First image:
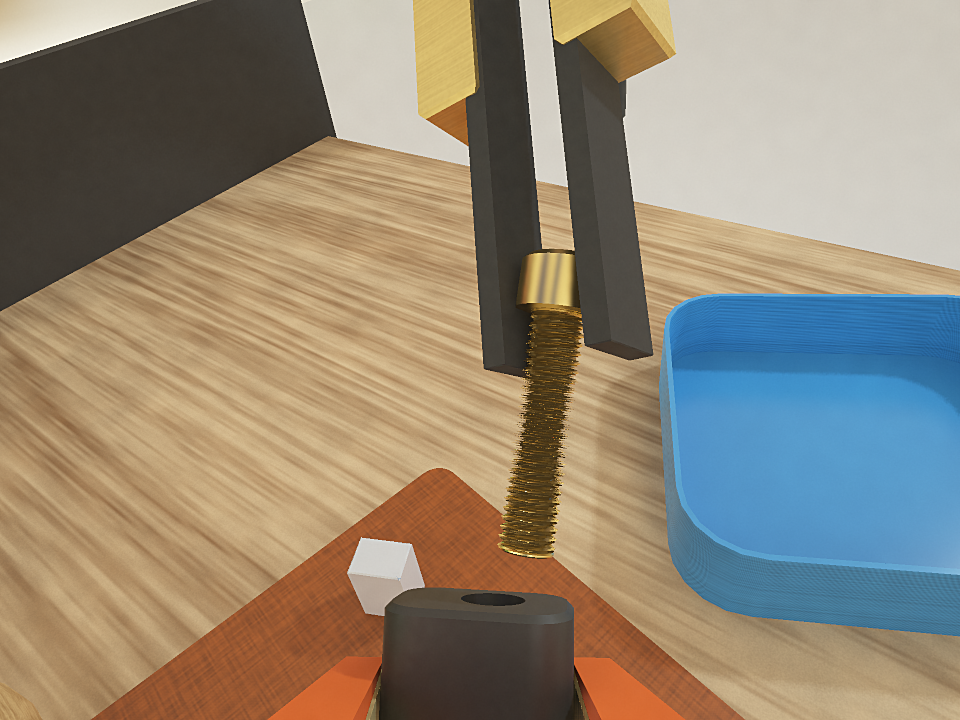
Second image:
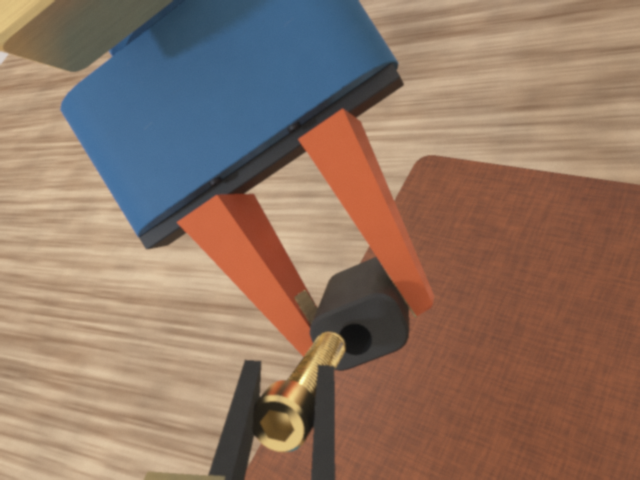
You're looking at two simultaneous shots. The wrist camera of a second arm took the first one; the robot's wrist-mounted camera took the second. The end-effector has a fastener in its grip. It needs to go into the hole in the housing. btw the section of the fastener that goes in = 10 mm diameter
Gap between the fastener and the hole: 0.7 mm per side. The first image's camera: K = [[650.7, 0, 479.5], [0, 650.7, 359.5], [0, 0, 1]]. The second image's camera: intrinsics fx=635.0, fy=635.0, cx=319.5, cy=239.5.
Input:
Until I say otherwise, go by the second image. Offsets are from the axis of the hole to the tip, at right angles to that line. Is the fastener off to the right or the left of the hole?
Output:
It's off to the left.
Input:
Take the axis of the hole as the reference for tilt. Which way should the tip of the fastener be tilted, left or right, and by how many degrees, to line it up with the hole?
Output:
Left, 8 degrees
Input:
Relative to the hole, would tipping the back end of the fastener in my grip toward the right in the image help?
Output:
Yes
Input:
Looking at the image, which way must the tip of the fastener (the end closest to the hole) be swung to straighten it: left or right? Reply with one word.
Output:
left
